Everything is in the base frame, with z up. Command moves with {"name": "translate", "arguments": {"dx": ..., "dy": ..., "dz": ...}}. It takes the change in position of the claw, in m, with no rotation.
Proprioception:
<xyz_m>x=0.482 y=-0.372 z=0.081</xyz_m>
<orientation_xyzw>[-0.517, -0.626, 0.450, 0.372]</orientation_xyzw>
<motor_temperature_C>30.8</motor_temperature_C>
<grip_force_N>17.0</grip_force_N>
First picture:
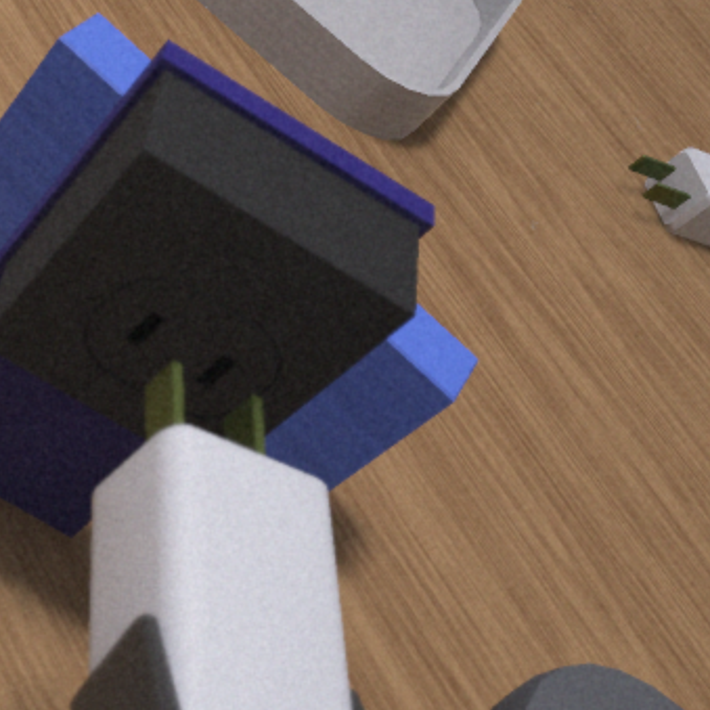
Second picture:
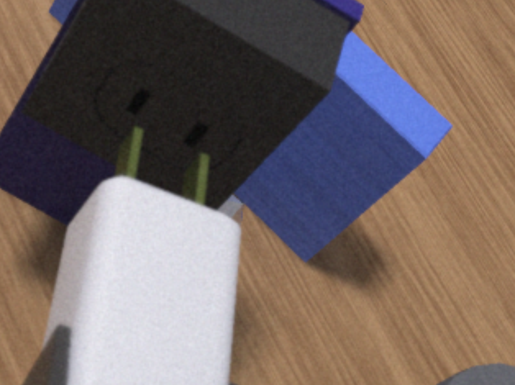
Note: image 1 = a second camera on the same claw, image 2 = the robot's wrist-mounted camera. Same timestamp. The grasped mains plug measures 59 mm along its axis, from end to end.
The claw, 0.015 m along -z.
{"name": "translate", "arguments": {"dx": 0.000, "dy": 0.000, "dz": -0.015}}

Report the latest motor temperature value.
30.8 C
